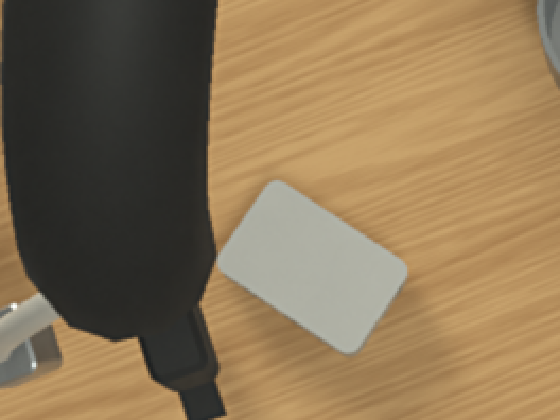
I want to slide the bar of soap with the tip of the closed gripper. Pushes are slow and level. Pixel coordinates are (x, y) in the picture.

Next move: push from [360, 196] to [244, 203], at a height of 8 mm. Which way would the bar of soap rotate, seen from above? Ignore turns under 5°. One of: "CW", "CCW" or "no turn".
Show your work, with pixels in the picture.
In the picture, it goes mostly left.
The center of mass is at [313, 269].
The push's line passes above the center of mass.
Pushing left, above the center of mass, turns it counterclockwise.
Answer: CCW
